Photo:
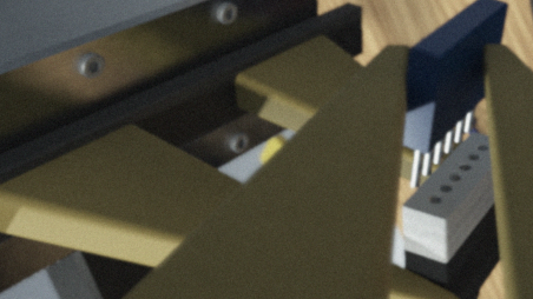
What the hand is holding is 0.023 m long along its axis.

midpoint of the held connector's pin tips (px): (443, 155)
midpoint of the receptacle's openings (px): (460, 171)
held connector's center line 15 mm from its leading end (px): (456, 70)
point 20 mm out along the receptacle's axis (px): (461, 63)
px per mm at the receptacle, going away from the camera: 3.3
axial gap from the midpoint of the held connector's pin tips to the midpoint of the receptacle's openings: 8.5 mm
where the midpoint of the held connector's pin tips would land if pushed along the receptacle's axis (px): (443, 201)
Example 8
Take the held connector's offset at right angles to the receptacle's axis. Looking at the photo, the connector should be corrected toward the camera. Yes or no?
No
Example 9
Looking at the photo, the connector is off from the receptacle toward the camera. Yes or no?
Yes
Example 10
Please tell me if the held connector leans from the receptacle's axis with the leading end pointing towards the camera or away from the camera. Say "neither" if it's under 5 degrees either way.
neither
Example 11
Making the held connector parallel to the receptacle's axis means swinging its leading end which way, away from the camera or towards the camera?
towards
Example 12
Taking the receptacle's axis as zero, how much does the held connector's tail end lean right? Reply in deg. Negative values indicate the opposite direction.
7
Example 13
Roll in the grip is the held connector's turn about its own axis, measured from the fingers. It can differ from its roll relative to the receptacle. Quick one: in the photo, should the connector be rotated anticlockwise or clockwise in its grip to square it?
It should be rotated anticlockwise in its grip.
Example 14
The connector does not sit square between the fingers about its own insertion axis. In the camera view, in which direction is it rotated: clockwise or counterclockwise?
Clockwise
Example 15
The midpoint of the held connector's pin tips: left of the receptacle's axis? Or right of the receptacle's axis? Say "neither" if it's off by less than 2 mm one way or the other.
left
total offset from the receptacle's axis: 8.9 mm
